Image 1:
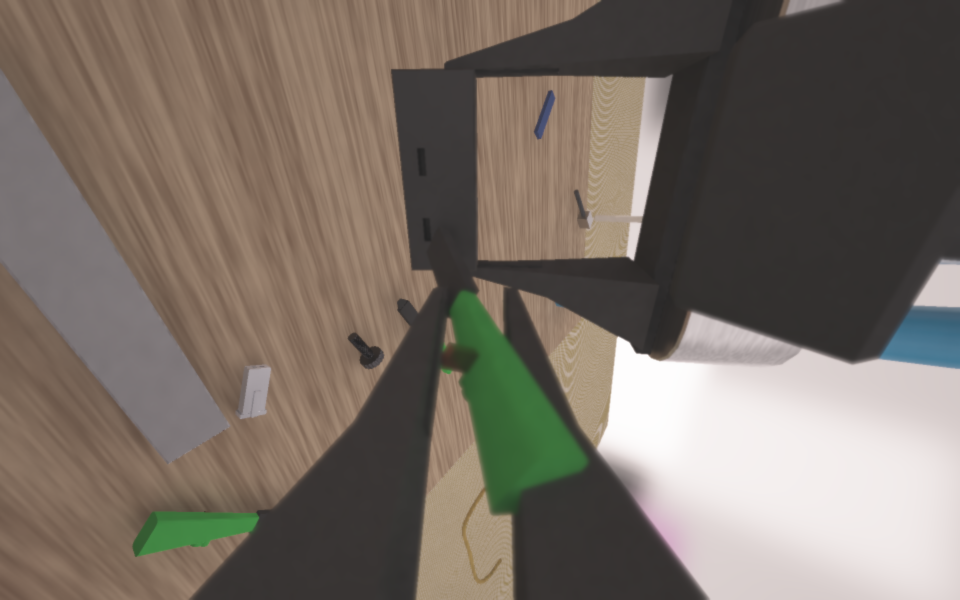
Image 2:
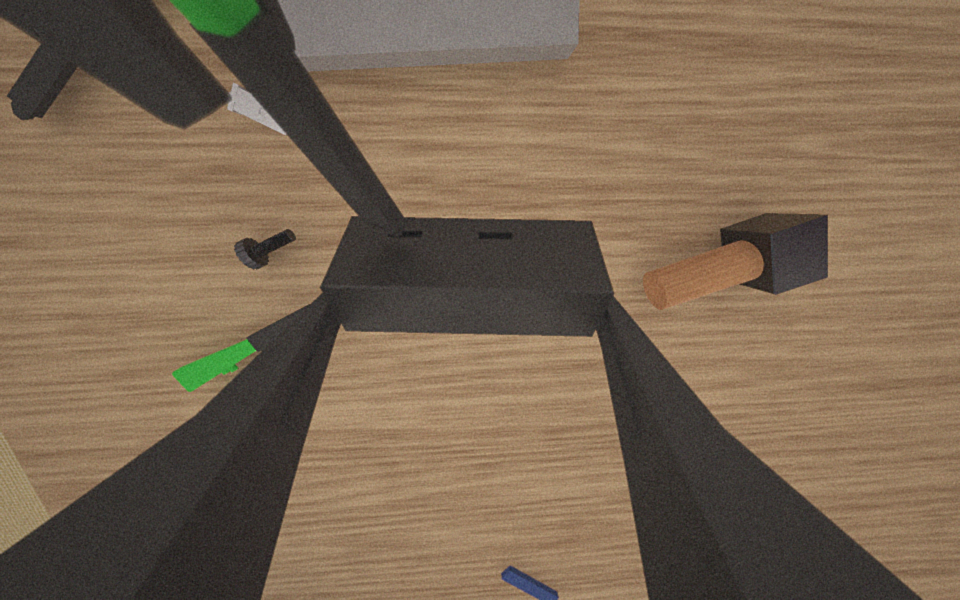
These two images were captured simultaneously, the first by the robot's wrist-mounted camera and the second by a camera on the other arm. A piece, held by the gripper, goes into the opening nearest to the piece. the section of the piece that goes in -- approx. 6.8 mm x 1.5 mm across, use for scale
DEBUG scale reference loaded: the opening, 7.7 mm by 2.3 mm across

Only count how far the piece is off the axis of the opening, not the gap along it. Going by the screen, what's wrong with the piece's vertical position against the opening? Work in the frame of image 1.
It's low
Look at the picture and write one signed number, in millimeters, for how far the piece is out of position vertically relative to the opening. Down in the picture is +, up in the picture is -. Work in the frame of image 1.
+1 mm
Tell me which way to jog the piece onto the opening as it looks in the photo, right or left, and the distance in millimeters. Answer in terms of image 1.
Left, 3 millimeters
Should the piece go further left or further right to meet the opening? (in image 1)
left
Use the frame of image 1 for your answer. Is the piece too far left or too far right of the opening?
right
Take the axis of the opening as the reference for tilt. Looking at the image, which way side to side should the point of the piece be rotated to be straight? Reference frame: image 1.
Right
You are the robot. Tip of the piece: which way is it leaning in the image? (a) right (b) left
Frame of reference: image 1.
b
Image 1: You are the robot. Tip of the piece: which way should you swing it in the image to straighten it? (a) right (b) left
a
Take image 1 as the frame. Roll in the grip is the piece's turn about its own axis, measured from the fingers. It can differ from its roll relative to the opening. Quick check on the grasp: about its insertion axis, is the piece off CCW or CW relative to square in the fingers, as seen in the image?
CW
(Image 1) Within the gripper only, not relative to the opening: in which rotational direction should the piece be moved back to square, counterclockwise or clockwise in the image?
Counterclockwise
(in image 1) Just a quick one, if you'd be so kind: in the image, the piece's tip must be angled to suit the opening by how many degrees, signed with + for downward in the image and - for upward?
+10°
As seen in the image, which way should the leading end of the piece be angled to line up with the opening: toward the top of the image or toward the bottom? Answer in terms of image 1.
bottom
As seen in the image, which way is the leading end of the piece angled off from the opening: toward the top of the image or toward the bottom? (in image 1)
top
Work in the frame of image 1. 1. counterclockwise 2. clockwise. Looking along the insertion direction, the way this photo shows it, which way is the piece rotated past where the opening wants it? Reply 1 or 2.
2
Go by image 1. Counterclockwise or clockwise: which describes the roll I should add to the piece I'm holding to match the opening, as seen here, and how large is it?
Counterclockwise, 29°.
